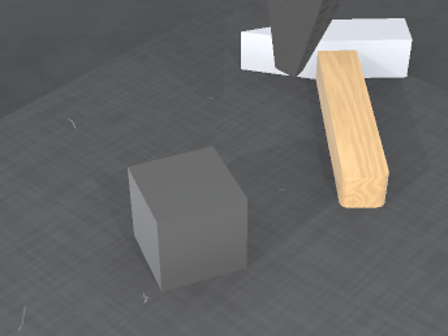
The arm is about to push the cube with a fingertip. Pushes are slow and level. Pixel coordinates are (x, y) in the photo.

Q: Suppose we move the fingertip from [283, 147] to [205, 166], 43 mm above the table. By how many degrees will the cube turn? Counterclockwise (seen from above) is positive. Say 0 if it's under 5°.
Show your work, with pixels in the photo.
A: In the photo, it goes mostly left.
The center of mass is at [187, 217]. Projected to the push's height, it's at [186, 195].
The push's line passes above the center of mass.
Pushing left, above the center of mass, turns it counterclockwise.
Answer: 16
